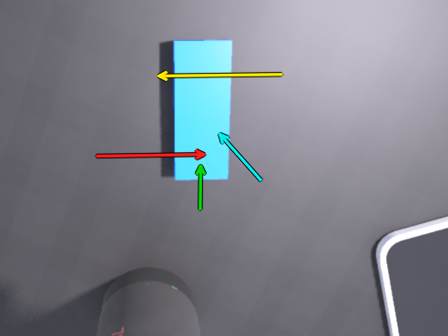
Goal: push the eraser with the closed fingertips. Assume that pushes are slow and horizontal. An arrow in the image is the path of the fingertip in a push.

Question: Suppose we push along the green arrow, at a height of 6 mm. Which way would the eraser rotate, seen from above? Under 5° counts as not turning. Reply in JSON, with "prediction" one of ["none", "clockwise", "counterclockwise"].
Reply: {"prediction": "none"}
